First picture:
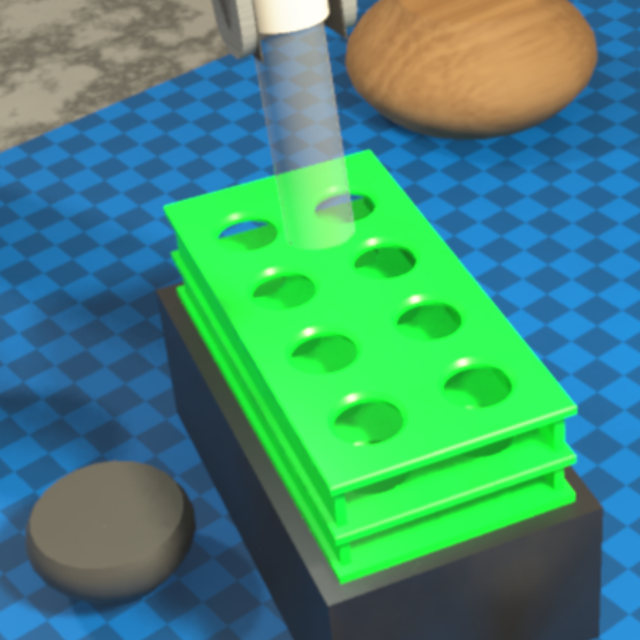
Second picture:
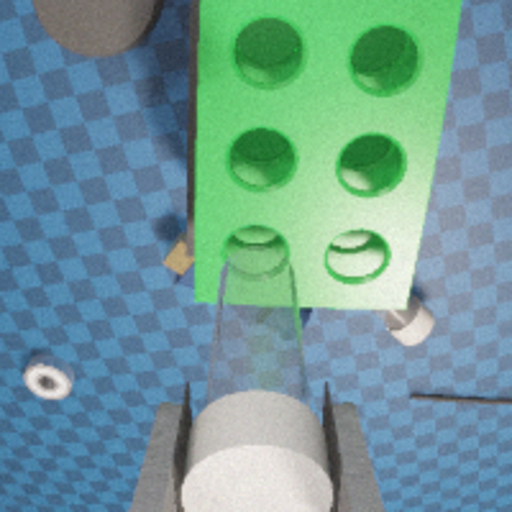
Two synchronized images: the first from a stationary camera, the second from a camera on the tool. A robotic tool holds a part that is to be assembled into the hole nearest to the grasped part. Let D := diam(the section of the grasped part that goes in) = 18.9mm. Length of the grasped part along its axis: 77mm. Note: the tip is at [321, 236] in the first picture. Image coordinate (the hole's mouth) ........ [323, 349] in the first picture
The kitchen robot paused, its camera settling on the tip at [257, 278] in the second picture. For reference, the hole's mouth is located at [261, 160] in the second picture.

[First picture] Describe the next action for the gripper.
Tilt the part's back end 3 degrees to the right and 9 degrees nearer to the camera, pivoting on its tip. Move the part 2.4 mm to the left and 9.8 mm further from the camera. Then push it straight in.
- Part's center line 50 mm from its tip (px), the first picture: [292, 65]
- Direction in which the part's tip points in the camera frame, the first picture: [0.12, 0.86, 0.49]
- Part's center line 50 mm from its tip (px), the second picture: [257, 398]
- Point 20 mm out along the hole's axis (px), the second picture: [261, 191]
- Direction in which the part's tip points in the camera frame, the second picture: [0.00, -0.24, 0.97]
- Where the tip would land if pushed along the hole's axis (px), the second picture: [257, 189]
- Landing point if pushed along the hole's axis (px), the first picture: [333, 369]
